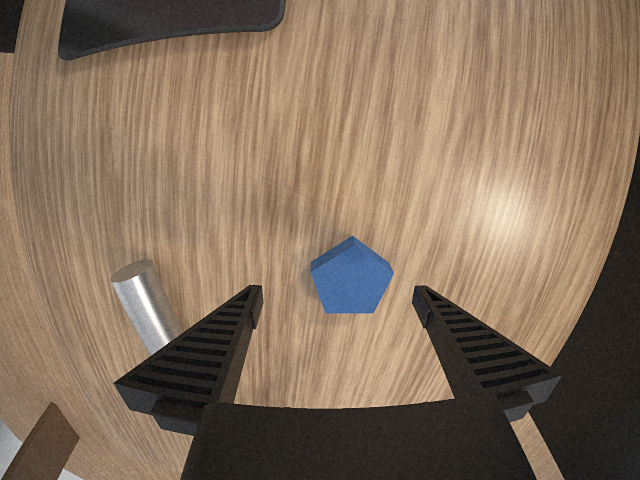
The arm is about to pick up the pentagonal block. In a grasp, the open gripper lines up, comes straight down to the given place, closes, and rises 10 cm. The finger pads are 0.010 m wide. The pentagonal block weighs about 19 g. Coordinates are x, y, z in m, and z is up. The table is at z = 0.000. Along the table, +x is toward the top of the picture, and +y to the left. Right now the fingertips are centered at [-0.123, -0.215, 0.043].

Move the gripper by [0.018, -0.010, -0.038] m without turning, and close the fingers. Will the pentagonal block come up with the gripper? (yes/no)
no
